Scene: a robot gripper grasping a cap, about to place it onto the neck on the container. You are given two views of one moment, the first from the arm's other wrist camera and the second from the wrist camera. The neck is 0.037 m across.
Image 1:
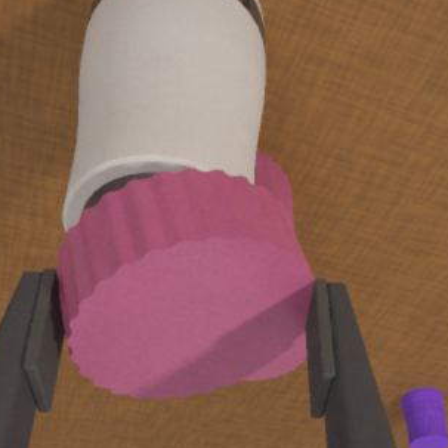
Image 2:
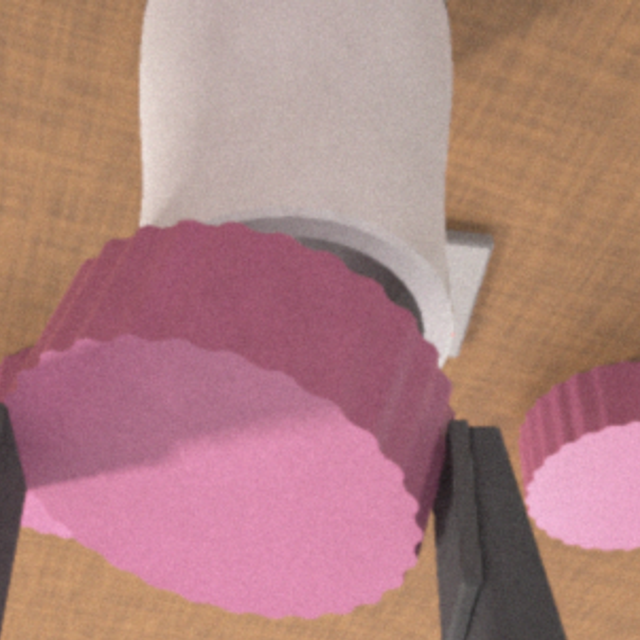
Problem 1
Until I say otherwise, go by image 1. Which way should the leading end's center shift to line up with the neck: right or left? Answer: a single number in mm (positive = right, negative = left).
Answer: -4
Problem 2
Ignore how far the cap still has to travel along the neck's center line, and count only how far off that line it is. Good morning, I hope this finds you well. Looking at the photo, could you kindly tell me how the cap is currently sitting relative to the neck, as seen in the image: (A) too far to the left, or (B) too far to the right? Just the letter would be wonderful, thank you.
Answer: B
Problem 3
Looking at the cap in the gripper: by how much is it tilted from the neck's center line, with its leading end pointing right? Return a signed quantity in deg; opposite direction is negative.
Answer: -15.2
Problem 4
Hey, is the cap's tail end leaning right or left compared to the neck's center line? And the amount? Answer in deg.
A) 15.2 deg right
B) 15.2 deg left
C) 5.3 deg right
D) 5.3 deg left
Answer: A
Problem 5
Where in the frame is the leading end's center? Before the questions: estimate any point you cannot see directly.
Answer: (177, 261)
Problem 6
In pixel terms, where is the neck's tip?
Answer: (160, 232)
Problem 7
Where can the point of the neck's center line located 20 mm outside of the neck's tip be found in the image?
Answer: (152, 314)
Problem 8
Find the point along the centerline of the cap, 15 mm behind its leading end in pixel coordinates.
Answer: (195, 322)
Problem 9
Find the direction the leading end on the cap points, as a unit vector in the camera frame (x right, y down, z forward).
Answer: [-0.29, -0.78, 0.56]
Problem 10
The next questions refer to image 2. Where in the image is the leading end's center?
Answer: (256, 382)
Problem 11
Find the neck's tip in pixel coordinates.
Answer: (291, 338)
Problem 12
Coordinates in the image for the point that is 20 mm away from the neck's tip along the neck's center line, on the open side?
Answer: (288, 477)
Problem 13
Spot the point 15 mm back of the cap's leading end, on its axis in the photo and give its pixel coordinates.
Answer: (213, 486)
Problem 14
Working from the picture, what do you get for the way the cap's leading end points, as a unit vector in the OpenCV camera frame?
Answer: [0.24, -0.77, 0.59]
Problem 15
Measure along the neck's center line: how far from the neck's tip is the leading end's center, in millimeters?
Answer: 7 mm
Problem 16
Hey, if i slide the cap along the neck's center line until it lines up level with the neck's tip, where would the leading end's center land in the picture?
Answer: (258, 335)
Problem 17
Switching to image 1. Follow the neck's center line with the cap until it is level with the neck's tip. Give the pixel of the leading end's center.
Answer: (179, 234)
